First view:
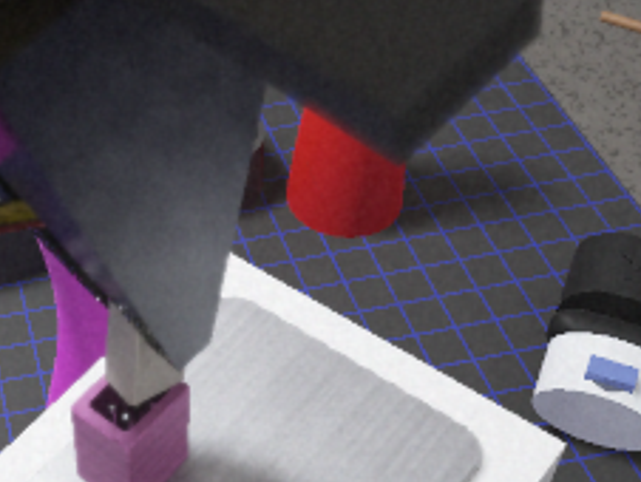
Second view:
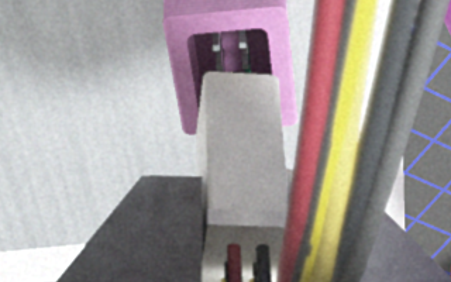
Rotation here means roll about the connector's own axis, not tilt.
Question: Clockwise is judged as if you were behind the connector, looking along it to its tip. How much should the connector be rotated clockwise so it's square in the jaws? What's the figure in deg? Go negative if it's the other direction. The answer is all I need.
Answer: -4
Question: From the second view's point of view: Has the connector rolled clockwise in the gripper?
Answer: yes
